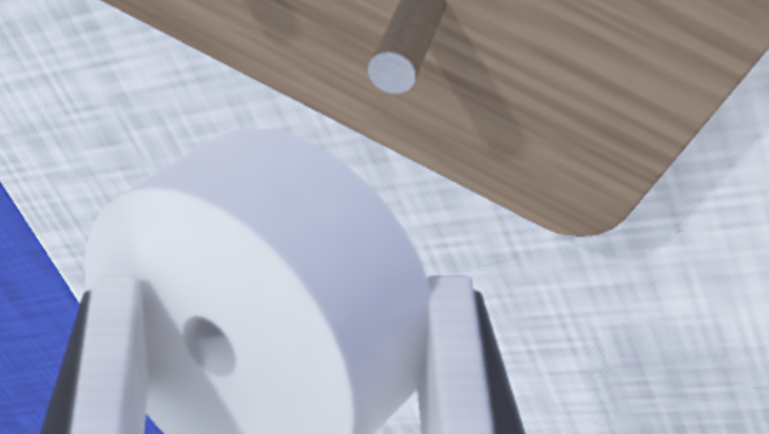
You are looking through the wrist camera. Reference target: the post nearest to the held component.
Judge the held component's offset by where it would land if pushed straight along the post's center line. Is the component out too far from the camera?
No
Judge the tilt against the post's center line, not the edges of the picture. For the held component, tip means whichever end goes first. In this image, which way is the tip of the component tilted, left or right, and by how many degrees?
Right, 20 degrees
